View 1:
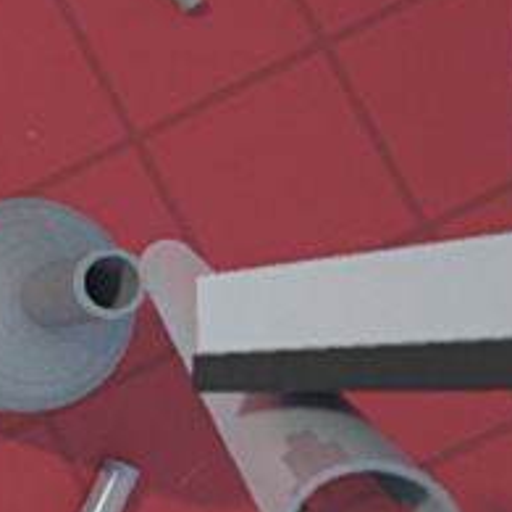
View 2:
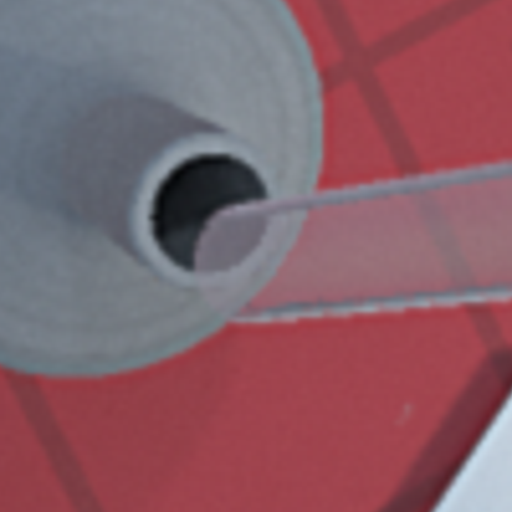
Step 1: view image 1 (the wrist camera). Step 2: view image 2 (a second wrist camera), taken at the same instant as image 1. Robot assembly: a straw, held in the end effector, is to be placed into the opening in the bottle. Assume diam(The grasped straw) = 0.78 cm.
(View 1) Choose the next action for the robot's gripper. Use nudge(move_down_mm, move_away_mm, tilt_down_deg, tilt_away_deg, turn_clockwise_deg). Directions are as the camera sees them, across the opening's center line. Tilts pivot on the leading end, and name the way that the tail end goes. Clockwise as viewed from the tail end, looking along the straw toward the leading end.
nudge(0.3, -1.8, -6, 20, 0)
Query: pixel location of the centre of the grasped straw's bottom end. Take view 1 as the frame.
[167, 266]
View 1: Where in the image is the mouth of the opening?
[111, 282]
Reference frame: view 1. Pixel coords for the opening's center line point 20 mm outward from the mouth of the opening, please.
[160, 270]
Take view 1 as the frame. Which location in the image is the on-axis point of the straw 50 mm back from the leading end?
[199, 309]
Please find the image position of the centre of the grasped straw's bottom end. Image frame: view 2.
[246, 263]
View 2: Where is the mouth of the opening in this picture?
[210, 213]
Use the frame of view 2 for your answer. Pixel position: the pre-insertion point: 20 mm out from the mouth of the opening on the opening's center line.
[276, 254]
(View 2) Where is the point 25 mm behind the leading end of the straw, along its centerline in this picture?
[463, 235]
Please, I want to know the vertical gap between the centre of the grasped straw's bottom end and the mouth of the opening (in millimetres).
18.5 mm
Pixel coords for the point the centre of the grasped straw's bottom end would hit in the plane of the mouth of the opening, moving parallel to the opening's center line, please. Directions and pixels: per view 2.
[188, 224]
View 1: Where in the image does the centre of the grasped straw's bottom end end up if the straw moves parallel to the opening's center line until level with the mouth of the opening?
[121, 278]
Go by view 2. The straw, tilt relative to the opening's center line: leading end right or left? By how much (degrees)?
Left, 17.5°
